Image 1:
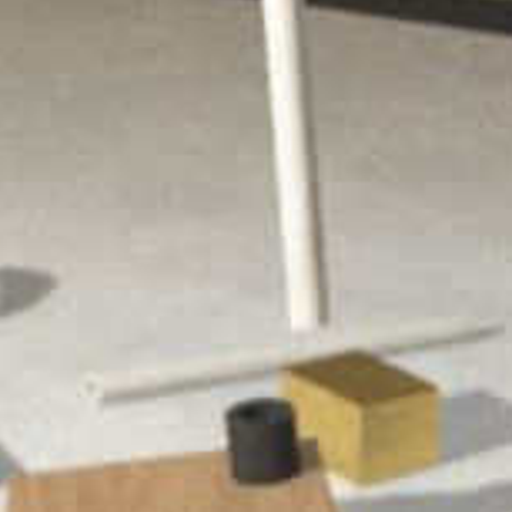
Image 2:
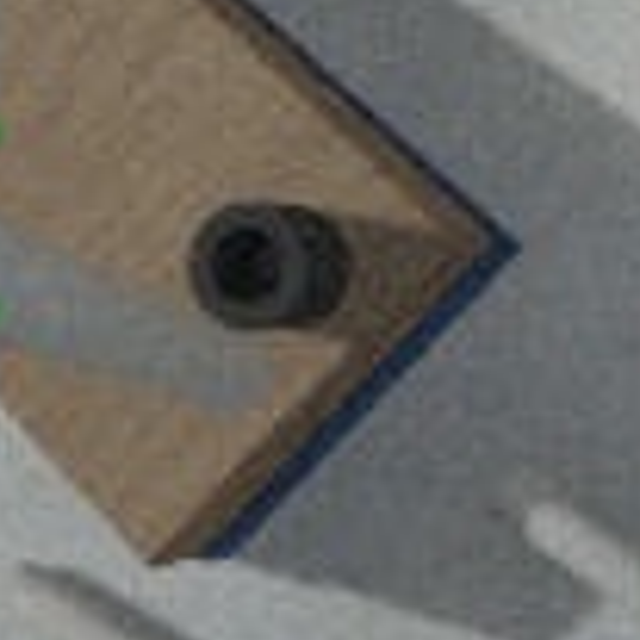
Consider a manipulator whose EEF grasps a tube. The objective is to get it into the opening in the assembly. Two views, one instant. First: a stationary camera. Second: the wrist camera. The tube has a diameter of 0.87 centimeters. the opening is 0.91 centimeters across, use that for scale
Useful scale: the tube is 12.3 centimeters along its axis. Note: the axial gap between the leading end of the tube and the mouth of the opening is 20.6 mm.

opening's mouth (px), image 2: (247, 266)
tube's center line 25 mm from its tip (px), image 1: (301, 212)
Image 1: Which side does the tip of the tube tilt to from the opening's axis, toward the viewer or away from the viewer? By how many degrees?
toward, 12 degrees
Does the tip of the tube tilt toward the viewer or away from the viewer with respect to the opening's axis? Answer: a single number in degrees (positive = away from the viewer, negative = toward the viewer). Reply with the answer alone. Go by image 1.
-12
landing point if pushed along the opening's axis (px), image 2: (295, 370)
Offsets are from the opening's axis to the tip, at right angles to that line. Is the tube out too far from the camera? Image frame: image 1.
No
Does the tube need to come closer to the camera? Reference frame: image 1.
No.
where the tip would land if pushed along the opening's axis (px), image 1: (319, 411)
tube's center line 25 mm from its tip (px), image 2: (178, 356)
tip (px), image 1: (311, 325)
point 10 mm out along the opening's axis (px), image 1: (254, 369)
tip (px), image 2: (232, 376)
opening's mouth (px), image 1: (259, 410)
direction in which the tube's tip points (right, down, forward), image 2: [0.35, 0.11, 0.93]
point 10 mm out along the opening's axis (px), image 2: (216, 265)
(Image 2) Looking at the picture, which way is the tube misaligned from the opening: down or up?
Down
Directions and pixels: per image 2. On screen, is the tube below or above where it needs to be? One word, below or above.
below
